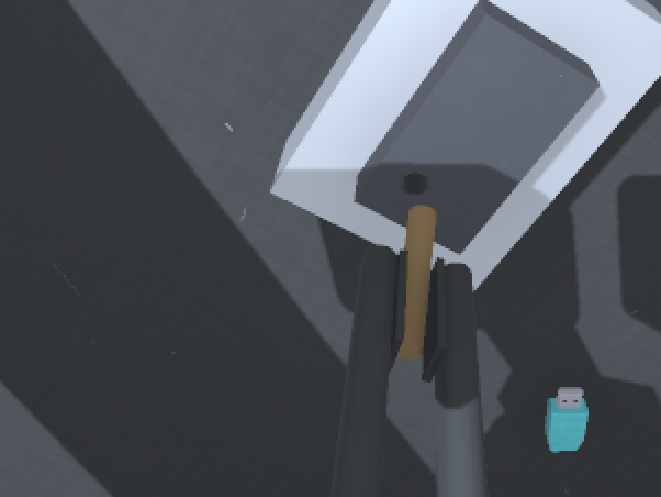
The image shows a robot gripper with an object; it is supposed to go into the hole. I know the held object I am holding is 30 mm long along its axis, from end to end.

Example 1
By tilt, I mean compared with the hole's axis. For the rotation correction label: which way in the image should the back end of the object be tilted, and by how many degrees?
Right, 6°
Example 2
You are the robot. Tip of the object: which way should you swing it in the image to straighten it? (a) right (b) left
b
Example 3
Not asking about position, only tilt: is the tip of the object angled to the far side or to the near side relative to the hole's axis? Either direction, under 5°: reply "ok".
near side
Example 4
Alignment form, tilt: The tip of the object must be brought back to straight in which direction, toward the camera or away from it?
The tip must be brought back 18° away from the camera.
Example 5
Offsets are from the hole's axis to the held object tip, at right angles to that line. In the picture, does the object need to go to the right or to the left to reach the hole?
It needs to go to the left.
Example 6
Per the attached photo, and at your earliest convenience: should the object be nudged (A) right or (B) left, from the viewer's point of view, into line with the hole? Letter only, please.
B
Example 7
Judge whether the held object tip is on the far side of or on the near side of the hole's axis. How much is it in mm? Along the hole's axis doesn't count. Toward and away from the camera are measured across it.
near side, 0.6 mm
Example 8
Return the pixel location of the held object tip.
(422, 211)
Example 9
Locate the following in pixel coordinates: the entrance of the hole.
(415, 185)
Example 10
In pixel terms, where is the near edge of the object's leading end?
(422, 204)
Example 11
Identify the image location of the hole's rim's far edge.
(415, 196)
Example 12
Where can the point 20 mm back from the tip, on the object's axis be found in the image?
(412, 299)
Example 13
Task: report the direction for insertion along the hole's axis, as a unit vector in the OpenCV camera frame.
[-0.02, -0.46, 0.89]
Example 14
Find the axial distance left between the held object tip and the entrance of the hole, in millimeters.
10.8 mm
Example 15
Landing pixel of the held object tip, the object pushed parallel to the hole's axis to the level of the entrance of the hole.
(422, 182)
